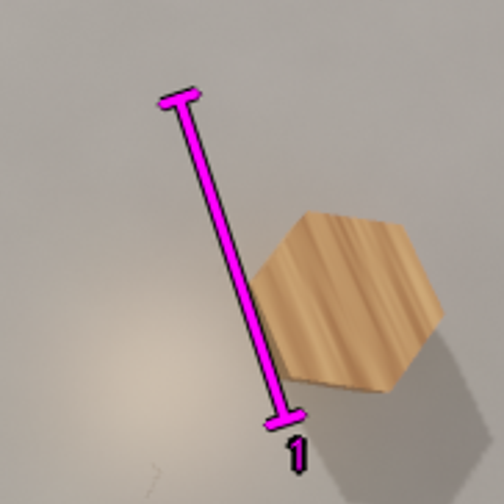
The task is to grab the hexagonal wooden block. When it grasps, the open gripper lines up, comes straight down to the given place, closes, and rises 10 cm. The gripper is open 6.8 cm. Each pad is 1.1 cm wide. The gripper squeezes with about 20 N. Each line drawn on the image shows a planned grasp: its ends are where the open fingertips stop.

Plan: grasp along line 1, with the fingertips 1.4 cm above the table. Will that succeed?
No.
